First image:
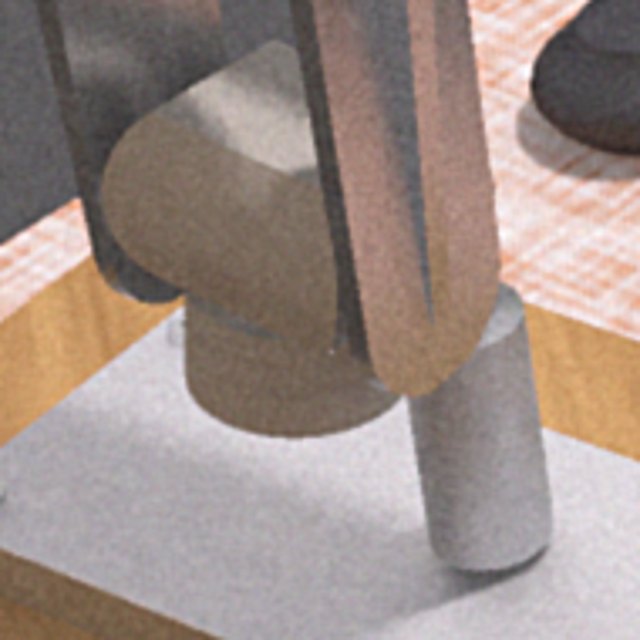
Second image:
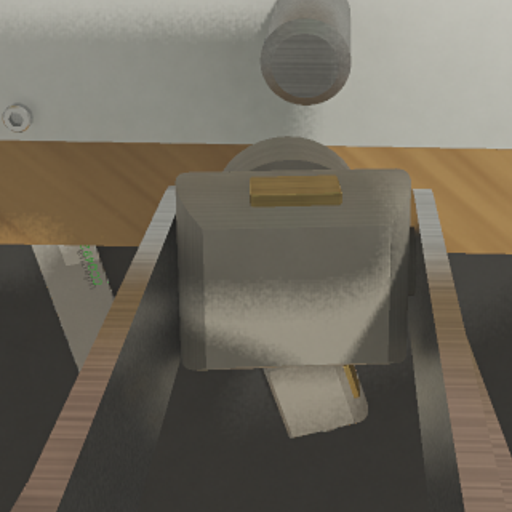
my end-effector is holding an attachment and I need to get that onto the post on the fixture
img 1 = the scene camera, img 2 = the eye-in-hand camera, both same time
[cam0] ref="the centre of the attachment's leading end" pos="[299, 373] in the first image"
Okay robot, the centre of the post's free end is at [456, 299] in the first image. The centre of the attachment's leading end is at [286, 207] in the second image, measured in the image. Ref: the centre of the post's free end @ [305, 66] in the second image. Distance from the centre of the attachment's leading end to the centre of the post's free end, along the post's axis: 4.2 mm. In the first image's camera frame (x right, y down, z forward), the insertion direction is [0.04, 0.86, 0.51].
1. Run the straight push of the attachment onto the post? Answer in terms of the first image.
Not yet. Swing the attachment's back end 8° to the left, pivoting on its leading end. Move the attachment 18 mm to the right and 14 mm away from the viewer. Then slide it straight on.
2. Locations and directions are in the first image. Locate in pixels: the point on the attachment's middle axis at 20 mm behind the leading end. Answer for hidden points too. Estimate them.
[299, 220]
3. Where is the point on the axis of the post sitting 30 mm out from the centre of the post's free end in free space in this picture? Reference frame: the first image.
[422, 79]
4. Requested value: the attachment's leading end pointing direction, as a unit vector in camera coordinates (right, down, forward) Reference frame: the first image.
[-0.10, 0.87, 0.47]
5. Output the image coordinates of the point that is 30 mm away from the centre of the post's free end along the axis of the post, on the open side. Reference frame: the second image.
[294, 134]
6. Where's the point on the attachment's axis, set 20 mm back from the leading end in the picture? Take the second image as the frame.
[292, 256]
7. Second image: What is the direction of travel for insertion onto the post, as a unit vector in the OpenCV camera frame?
[0.03, -0.33, 0.94]
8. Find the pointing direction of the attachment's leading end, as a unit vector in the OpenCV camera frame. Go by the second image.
[-0.08, -0.23, 0.97]
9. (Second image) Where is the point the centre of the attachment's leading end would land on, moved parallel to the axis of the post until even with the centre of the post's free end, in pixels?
[288, 196]
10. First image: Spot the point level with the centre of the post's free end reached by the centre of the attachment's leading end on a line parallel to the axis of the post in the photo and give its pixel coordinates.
[304, 403]
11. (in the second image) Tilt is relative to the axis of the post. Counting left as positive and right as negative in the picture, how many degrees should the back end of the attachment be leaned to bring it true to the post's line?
5°
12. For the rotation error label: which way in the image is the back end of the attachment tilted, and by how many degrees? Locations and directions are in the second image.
Right, 5°
